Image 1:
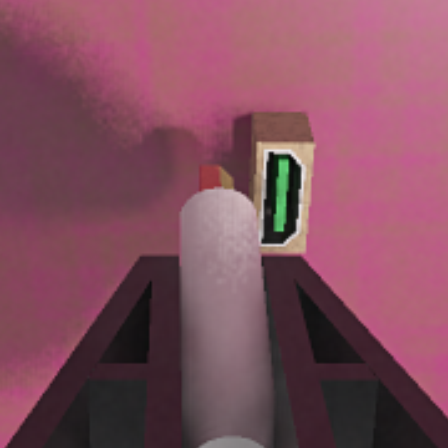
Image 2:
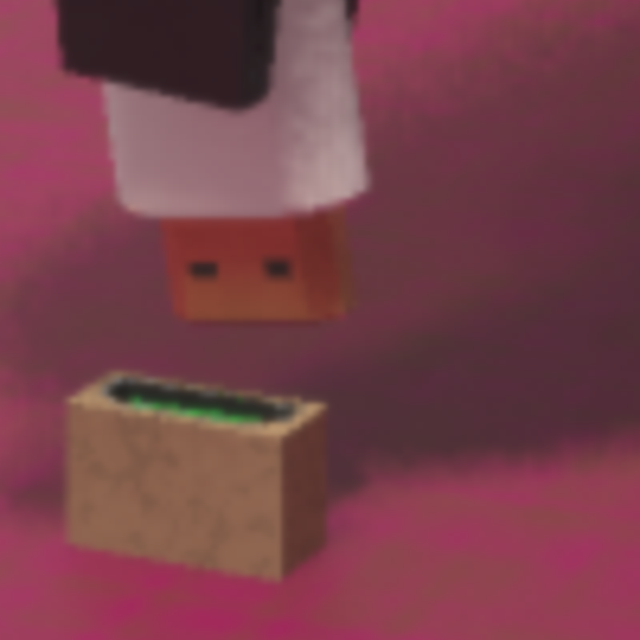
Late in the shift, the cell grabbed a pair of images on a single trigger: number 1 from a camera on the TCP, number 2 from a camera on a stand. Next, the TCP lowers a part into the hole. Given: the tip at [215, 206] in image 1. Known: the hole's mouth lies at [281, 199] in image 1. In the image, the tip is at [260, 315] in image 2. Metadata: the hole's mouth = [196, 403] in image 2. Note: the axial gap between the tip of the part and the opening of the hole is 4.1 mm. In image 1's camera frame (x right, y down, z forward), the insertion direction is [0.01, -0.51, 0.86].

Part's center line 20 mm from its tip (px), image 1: [219, 300]
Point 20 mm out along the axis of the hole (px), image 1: [293, 270]
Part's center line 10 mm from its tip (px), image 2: [242, 187]
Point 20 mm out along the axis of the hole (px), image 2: [196, 141]
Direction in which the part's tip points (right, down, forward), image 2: [0.09, 0.93, 0.34]
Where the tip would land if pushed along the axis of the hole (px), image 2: [260, 367]
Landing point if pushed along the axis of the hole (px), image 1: [214, 193]

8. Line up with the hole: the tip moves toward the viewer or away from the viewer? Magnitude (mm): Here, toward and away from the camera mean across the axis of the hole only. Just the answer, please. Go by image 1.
2.1 mm away

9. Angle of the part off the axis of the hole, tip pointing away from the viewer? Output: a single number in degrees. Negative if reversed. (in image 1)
-8.4

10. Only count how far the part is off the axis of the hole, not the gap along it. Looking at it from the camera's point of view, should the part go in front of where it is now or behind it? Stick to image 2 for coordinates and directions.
front

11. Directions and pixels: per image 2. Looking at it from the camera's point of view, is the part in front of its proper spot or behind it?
behind
